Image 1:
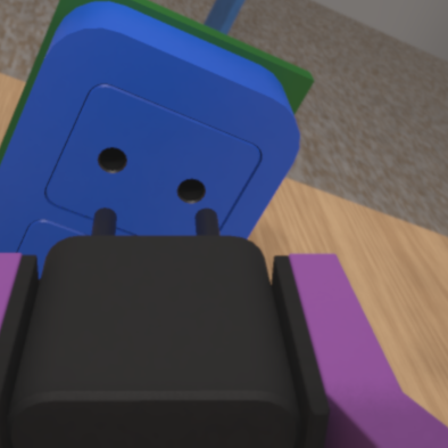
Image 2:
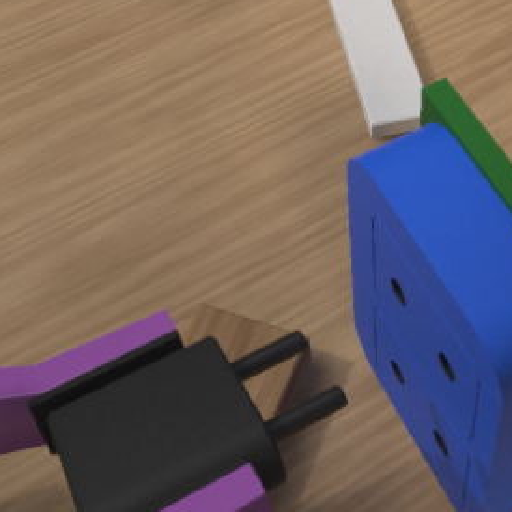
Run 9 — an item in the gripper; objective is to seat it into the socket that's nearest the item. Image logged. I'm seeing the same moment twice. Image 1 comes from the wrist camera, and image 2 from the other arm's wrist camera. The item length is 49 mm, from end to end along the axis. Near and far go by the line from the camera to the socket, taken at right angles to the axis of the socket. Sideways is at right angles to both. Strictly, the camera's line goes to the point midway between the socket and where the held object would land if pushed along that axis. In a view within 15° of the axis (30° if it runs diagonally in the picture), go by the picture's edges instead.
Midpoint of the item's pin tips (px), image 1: (155, 216)
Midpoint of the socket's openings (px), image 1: (152, 175)
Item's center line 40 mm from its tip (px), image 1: (154, 381)
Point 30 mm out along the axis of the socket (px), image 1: (151, 261)
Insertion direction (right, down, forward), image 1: [-0.02, -0.42, 0.91]
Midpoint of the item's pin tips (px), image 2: (322, 365)
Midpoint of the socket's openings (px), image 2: (421, 328)
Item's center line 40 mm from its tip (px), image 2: (123, 468)
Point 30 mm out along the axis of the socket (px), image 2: (285, 399)
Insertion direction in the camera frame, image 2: [0.87, -0.37, 0.33]
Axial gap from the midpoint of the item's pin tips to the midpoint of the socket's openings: 21.5 mm
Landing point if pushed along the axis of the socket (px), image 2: (420, 315)
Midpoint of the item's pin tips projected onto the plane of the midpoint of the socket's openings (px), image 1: (156, 160)
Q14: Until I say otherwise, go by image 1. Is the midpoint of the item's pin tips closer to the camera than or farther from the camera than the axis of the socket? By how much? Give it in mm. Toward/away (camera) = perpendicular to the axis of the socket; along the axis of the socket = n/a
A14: Closer, 4.0 mm
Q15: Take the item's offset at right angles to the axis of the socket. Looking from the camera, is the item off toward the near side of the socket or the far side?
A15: Near side
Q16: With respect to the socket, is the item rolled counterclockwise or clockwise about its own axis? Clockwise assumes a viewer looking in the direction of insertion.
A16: Counterclockwise
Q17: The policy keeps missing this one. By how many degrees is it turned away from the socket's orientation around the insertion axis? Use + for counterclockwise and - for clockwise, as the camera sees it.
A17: 24°
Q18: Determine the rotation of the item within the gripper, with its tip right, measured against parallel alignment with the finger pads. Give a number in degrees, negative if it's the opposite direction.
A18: 0
